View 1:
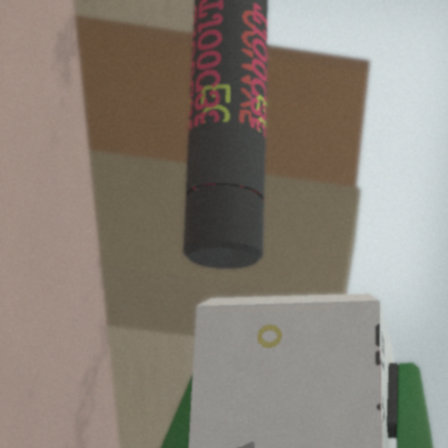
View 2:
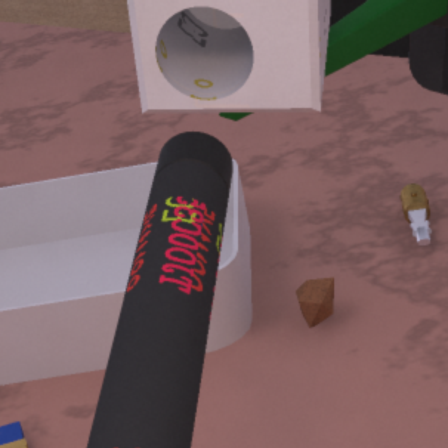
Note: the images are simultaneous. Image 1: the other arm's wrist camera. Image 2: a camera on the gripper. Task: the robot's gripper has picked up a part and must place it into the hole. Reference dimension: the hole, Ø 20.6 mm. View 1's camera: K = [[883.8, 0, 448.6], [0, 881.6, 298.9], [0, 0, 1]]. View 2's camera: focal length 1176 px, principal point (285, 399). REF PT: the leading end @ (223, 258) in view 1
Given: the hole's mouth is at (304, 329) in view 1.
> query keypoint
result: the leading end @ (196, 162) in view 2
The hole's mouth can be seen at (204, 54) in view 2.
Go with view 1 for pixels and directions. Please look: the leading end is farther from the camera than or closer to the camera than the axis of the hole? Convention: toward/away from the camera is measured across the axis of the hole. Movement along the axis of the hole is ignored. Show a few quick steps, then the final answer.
View 1: leading end at (223, 258), hole at (304, 329)
View 2: leading end at (196, 162), hole at (204, 54)
Let g be the gap along the axis, d the offset away from view 1's camera, and s the offset to the right in view 1
s ≈ -16.0 mm
In view 1 it looks 13.8 mm out along the axis: 0.97 g - 0.26 d - 0.01 s = 13.8
In view 2 it looks 4.3 mm across the axis (right is positive): -0.85 d - 0.52 s = 4.3
Solving: g = 15.3 mm, d = 4.7 mm
Answer: Farther

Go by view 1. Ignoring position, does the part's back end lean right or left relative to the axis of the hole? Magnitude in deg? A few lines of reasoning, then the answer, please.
Leading end at (223, 258)
50 mm back along its center line: (230, 35)
If it were straight, that would be at (233, 39)
The difference has a component of 2.5 px left
At about 4.84 px/mm, that's 2.5 / 4.84 = 0.5 mm
Its back end leans asin(0.5 / 50) = 1° that way, so its leading end points right
Answer: 1 degree left

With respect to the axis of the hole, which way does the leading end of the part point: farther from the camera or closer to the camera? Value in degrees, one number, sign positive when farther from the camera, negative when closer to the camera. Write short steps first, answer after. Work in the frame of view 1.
Leading end at (223, 258)
50 mm back along its center line: (230, 35)
If it were straight, that would be at (233, 39)
The difference has a component of 3.0 px closer to the camera
At about 2.65 px/mm, that's 3.0 / 2.65 = 1.1 mm
Its back end leans asin(1.1 / 50) = 1° that way, so its leading end points farther from the camera
Answer: +1
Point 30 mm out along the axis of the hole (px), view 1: (307, 185)
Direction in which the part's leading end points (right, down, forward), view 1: [0.04, 0.96, -0.27]
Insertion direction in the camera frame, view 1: [0.03, 0.96, -0.29]
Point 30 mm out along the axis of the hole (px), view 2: (185, 123)
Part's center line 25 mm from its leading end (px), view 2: (183, 228)
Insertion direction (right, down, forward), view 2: [0.07, -0.65, 0.75]
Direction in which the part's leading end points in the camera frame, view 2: [0.04, -0.66, 0.75]
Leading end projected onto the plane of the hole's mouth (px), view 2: (205, 127)
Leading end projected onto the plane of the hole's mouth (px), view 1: (219, 333)
